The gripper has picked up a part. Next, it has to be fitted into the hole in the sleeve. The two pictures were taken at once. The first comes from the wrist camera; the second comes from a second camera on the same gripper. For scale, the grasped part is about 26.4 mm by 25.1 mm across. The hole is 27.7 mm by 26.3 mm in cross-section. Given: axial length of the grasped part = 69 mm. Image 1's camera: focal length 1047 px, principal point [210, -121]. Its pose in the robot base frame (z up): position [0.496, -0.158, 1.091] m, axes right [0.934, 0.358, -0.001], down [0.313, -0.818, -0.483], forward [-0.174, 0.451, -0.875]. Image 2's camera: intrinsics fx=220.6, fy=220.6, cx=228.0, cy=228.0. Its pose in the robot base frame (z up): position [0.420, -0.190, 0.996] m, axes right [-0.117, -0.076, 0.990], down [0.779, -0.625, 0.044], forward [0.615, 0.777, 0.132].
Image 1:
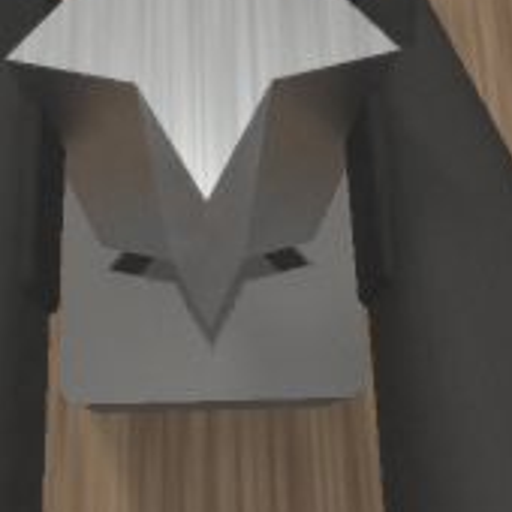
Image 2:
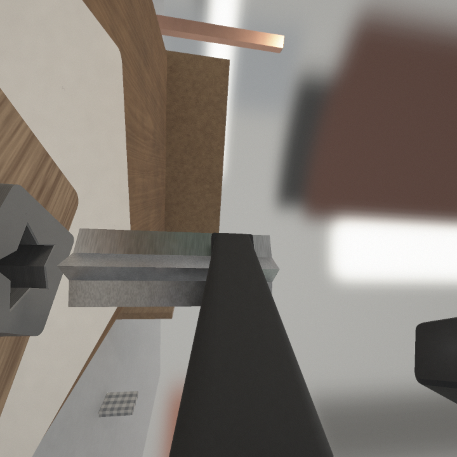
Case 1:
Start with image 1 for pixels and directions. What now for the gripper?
It's lined up and straight, so slide it straight in.
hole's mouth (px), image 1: [209, 233]
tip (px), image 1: [206, 208]
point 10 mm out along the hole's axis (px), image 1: [208, 218]
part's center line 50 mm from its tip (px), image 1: [203, 82]
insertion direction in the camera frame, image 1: [0.00, 0.48, 0.88]
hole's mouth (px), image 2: [29, 265]
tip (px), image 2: [80, 266]
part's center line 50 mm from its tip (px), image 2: [219, 268]
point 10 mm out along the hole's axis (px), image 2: [60, 266]
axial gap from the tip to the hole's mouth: 16.6 mm
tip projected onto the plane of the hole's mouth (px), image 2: [29, 265]
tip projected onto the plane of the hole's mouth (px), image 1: [207, 233]
